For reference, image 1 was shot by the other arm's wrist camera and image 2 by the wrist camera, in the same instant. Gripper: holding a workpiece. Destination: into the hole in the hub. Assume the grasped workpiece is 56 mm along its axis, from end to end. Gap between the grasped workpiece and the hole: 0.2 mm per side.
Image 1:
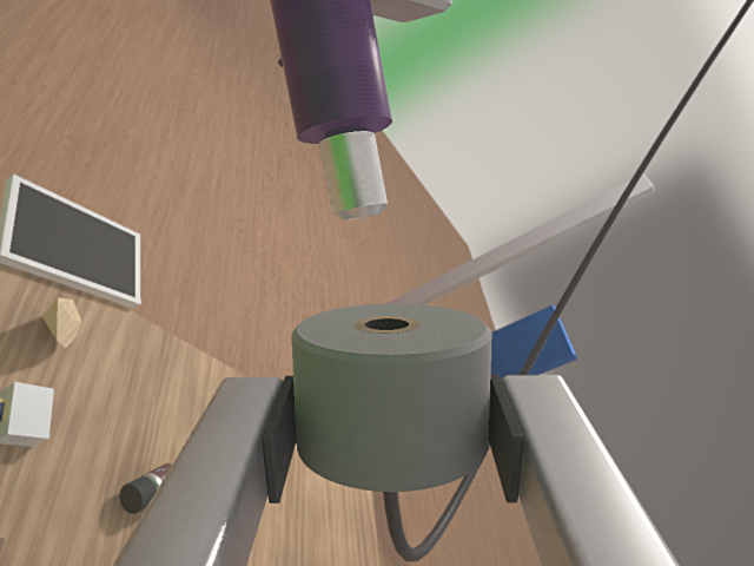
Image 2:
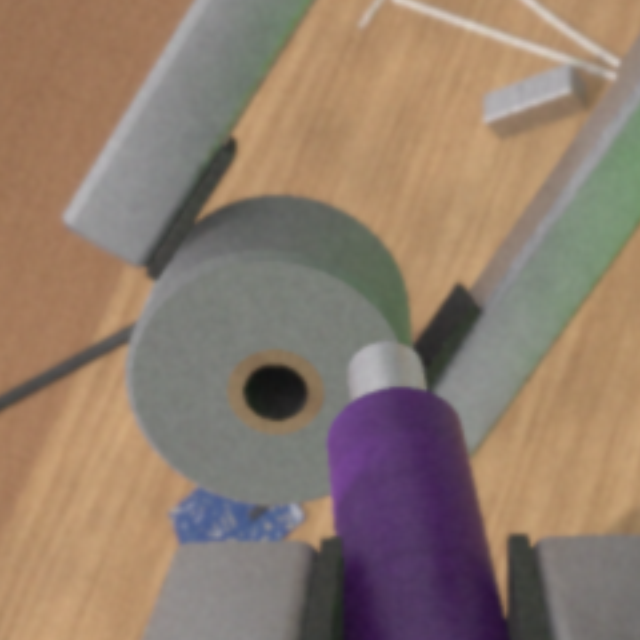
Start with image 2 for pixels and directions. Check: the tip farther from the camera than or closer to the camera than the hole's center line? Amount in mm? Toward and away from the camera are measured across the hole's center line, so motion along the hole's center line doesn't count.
closer, 17.5 mm
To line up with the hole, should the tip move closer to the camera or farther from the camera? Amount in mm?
farther, 17.5 mm
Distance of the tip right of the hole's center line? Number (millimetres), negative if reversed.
13.9
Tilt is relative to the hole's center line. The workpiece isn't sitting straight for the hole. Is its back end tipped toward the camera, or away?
Away
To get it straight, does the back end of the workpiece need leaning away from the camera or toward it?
Toward the camera
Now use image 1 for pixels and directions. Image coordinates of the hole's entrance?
[386, 324]
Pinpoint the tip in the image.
[361, 217]
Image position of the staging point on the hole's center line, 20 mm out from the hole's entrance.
[385, 229]
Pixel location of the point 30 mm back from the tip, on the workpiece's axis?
[325, 28]
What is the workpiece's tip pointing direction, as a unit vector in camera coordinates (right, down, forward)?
[0.19, 0.98, 0.08]
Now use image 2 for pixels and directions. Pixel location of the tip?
[384, 365]
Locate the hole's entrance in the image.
[275, 392]
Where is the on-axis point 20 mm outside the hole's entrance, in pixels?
[264, 464]
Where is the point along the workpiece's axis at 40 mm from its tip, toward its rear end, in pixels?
[423, 619]
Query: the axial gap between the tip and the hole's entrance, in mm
23.9 mm
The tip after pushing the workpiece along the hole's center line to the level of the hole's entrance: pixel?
[382, 289]
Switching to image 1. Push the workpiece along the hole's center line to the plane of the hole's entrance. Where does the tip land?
[364, 358]
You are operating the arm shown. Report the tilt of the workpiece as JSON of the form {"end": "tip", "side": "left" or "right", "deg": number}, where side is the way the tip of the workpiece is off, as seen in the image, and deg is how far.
{"end": "tip", "side": "right", "deg": 10}
